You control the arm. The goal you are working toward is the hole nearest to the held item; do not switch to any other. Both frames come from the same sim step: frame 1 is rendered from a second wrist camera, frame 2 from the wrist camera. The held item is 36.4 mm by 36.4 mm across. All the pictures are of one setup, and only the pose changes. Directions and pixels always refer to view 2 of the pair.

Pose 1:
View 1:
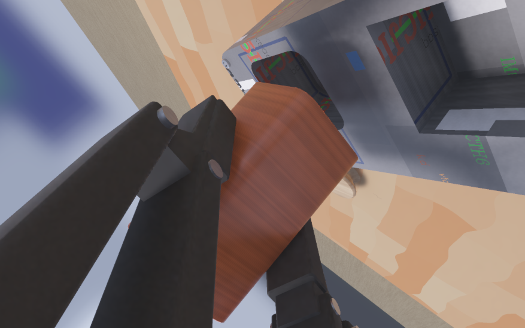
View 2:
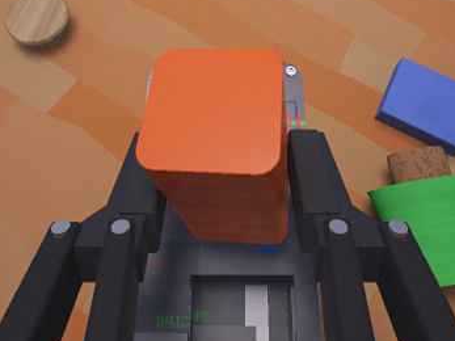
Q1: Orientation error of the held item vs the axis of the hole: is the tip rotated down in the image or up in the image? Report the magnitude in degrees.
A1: 10° down
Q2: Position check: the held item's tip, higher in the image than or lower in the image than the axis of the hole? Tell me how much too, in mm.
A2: 21 mm lower
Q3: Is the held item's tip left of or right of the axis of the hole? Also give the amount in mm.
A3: 1 mm left
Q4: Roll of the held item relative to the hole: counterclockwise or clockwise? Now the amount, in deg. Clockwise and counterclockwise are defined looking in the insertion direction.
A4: 5° clockwise

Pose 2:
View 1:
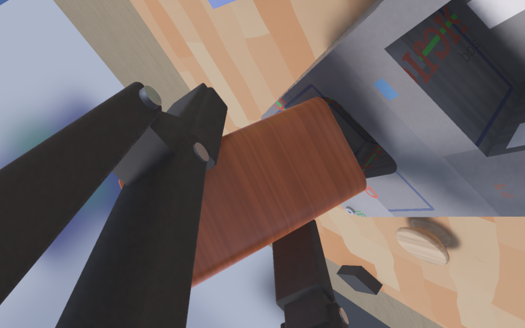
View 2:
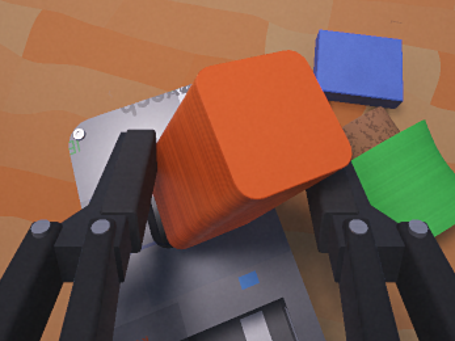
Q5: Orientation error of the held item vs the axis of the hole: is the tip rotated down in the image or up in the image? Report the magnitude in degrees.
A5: 8° down
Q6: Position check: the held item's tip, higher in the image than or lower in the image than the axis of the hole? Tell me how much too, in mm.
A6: 2 mm lower
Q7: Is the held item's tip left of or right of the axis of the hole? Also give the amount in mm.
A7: 5 mm right
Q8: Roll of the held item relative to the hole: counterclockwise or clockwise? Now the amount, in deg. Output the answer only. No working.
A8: 2° counterclockwise

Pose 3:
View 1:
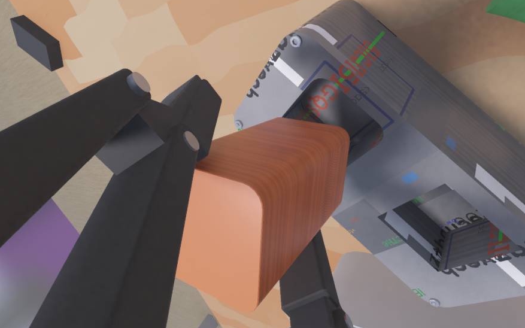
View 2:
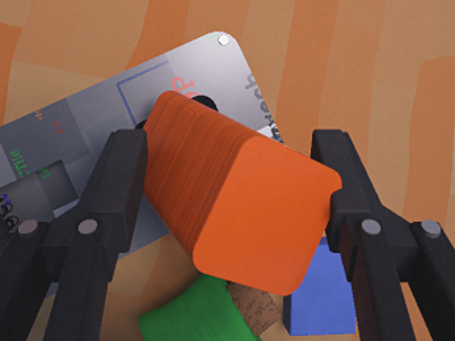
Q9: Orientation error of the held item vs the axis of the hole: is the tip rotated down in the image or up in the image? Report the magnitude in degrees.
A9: 10° up
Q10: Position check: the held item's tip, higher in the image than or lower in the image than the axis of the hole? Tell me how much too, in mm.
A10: 4 mm higher
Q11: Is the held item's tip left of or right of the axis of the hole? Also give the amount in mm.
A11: 4 mm left

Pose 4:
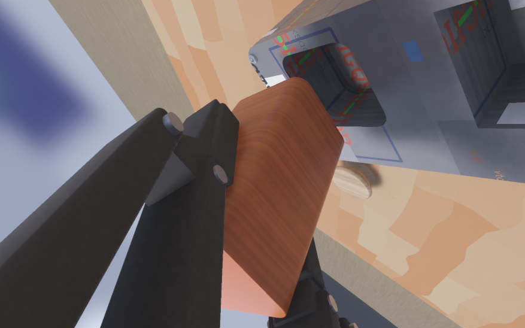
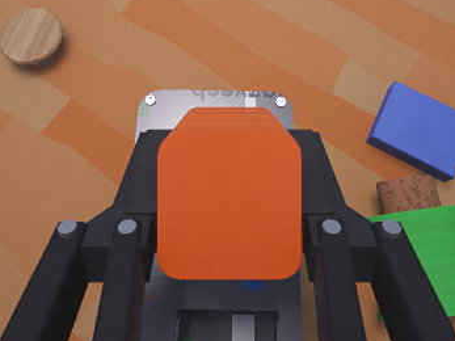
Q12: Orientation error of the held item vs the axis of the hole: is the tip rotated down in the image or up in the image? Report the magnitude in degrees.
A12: 23° up
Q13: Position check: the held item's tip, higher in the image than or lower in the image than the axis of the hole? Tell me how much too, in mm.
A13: 8 mm higher
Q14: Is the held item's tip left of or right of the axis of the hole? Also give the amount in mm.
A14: 0 mm
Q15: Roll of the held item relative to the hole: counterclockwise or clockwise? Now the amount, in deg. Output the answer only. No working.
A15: 1° counterclockwise

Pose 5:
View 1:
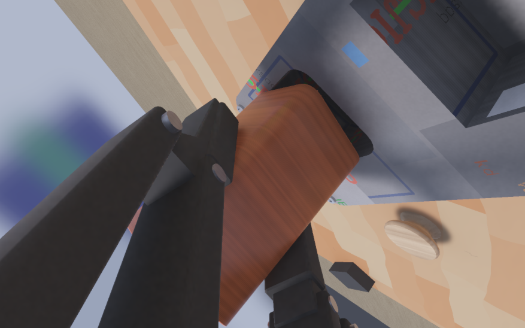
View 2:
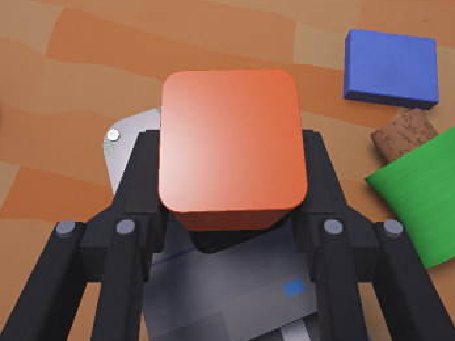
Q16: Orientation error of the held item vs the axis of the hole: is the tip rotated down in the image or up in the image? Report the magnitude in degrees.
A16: 0°
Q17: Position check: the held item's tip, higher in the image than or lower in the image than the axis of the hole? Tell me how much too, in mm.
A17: 3 mm higher
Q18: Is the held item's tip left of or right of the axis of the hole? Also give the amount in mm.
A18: 1 mm left
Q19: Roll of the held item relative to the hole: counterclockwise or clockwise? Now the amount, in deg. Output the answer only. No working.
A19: 18° clockwise

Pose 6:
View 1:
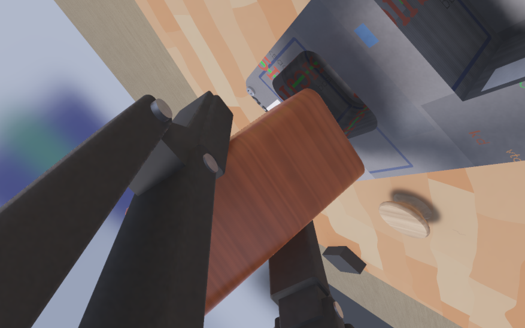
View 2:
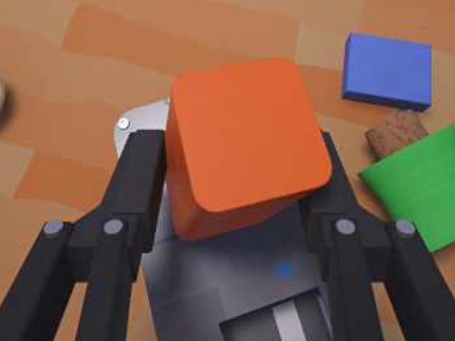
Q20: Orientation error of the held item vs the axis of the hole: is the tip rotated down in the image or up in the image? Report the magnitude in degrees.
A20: 3° down
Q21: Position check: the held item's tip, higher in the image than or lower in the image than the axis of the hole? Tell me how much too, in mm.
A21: 5 mm lower
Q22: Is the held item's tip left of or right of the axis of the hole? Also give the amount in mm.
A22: 6 mm left
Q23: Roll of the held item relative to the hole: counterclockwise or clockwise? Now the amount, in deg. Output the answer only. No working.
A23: 3° clockwise
